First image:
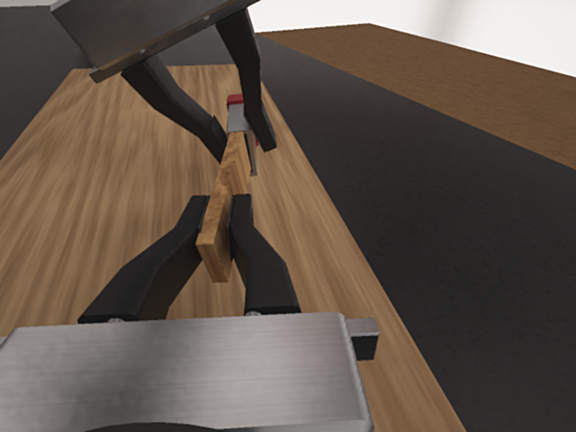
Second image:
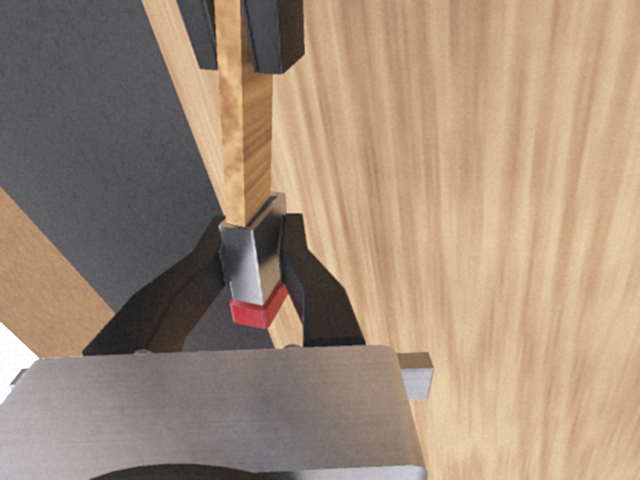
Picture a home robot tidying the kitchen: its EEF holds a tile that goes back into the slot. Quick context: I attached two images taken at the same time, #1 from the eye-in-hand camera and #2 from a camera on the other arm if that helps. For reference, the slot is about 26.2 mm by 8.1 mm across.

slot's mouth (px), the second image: (254, 208)
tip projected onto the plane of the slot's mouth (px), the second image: (250, 212)
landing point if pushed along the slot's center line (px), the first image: (241, 149)
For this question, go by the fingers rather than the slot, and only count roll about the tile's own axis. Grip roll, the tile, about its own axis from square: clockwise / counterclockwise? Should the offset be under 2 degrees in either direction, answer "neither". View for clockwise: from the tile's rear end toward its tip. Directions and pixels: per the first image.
counterclockwise
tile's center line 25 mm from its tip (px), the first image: (234, 177)
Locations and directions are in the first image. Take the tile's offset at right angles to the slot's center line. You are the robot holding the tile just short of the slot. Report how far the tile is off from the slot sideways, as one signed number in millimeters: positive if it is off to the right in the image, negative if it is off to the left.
-0.8 mm
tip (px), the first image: (241, 151)
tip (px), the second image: (250, 208)
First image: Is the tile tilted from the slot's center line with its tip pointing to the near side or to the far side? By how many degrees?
1 degree to the near side
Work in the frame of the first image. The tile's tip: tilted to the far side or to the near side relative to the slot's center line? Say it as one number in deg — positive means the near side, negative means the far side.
1
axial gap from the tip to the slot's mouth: 1.7 mm
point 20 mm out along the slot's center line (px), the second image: (248, 157)
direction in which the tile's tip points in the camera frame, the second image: [-0.09, 0.82, 0.56]
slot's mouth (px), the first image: (242, 155)
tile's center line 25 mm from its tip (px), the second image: (249, 143)
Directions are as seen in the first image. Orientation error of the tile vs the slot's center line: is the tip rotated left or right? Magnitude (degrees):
7 degrees right
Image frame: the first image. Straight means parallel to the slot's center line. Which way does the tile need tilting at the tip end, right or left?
Left
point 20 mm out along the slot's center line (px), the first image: (242, 175)
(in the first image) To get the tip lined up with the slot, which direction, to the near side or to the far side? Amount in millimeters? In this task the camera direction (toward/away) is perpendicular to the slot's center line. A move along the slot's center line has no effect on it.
3.8 mm to the far side
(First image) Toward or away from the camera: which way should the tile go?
Away from the camera
